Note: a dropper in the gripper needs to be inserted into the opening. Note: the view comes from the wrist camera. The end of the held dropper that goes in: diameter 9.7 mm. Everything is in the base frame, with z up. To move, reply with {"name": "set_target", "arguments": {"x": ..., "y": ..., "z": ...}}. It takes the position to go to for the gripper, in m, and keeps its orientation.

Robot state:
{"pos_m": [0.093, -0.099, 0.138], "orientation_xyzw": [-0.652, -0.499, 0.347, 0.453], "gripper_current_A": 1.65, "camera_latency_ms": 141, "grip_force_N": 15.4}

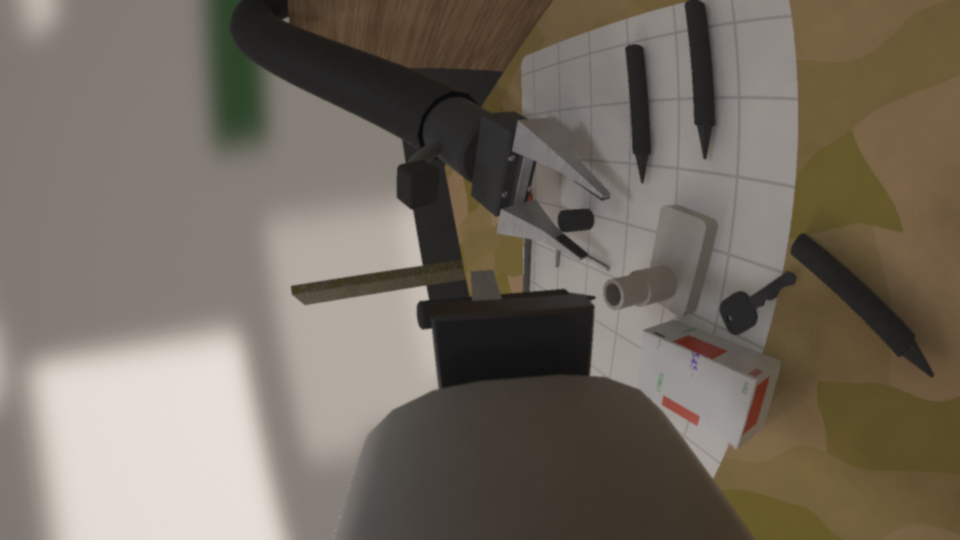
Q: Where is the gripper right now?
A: [0.093, -0.099, 0.138]
